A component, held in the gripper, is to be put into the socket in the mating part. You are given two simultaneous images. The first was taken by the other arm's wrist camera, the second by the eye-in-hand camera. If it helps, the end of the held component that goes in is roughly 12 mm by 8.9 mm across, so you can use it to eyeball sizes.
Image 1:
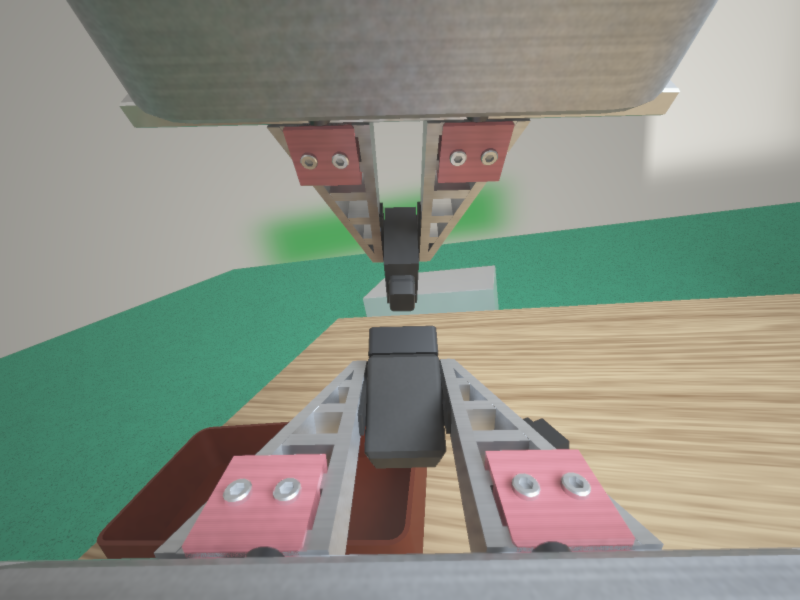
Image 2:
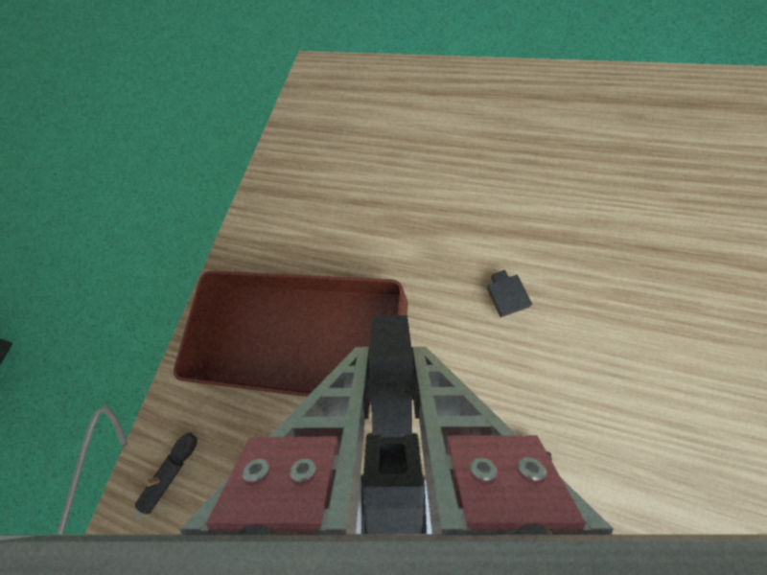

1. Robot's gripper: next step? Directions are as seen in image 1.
It's lined up and straight, so guide it straight in.
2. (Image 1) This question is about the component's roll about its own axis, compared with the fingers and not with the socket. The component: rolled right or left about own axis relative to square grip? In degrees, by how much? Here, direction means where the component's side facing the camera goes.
0°
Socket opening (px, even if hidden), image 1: (403, 342)
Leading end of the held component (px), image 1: (402, 303)
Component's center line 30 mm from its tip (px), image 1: (400, 238)
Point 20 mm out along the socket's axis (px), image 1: (401, 290)
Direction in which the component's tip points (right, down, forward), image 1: [0.01, 0.84, -0.54]
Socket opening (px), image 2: (392, 457)
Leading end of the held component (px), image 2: (391, 423)
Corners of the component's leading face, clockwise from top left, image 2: (379, 411), (403, 411), (405, 436), (378, 437)
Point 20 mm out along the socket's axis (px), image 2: (391, 411)
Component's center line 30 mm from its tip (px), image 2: (390, 345)
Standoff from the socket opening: 14.9 mm
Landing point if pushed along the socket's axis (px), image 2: (392, 457)
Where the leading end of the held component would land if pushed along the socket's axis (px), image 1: (403, 342)
